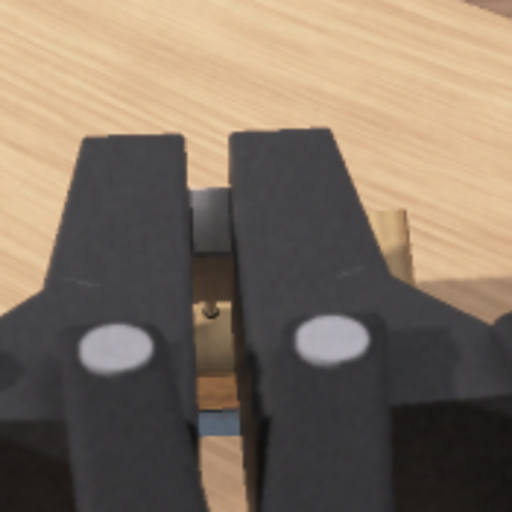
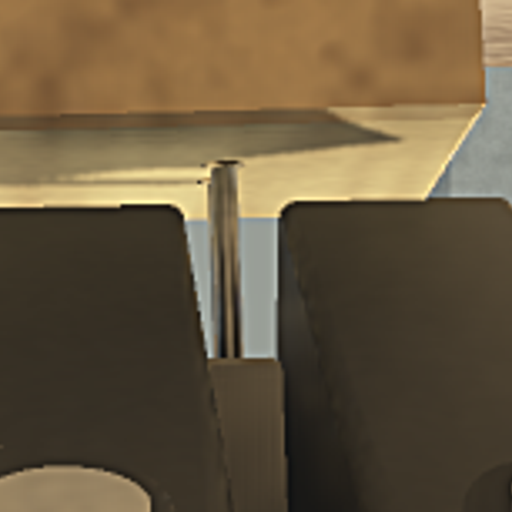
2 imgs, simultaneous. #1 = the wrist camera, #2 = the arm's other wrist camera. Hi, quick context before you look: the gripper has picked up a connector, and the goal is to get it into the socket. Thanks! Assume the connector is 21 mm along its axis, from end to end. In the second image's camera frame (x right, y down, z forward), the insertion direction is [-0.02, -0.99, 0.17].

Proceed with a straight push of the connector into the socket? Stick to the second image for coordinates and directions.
Yes. It's lined up and straight, so slide it straight in.
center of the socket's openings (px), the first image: (210, 299)
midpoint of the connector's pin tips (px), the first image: (210, 298)
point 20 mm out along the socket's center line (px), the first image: (210, 223)
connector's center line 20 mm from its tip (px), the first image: (211, 223)
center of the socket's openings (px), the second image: (220, 173)
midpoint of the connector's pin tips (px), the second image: (221, 177)
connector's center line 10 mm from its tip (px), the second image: (230, 428)
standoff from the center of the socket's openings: 0 mm
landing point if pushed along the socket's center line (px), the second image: (221, 173)
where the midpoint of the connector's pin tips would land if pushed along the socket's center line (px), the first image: (210, 299)

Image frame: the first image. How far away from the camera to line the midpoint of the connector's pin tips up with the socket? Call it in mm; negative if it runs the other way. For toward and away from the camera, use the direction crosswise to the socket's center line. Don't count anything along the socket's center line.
0

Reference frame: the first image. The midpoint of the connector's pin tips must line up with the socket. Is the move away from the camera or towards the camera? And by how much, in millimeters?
0 mm
